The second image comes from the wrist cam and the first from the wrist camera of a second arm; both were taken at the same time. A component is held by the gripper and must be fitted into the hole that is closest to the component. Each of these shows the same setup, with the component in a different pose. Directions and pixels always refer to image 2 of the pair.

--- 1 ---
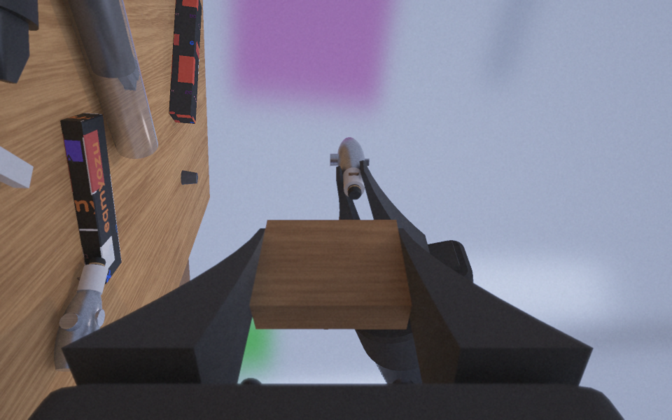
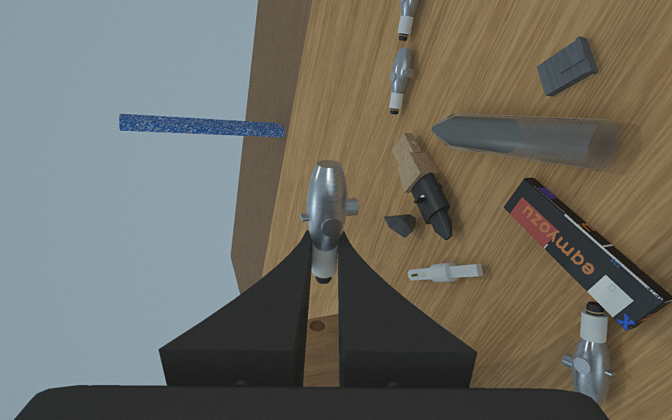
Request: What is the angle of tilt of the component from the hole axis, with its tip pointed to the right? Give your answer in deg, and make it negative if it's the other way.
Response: -2

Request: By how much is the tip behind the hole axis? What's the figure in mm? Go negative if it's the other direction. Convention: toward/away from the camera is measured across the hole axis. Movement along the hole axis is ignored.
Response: -2

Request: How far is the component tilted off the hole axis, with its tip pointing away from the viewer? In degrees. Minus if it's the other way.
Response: 1
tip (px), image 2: (323, 279)
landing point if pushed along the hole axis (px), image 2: (323, 328)

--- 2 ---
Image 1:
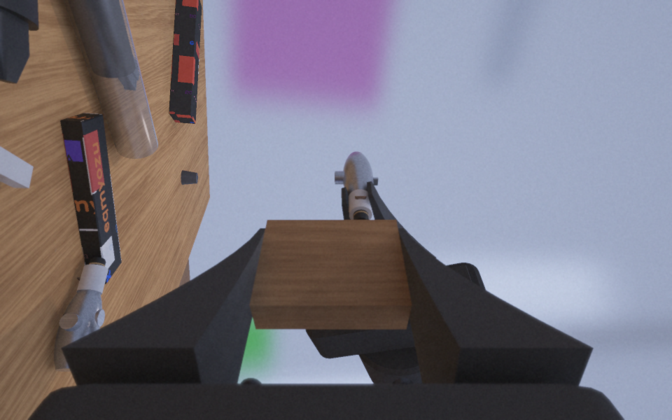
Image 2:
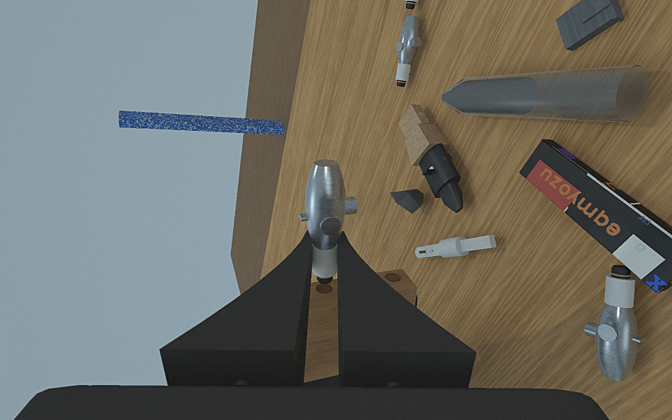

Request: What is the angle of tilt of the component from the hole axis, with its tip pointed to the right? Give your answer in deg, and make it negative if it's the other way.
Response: 0

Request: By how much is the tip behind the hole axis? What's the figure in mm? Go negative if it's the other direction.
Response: 0

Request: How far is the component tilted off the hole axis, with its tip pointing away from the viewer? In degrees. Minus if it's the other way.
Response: 0
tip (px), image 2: (324, 280)
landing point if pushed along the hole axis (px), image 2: (324, 288)
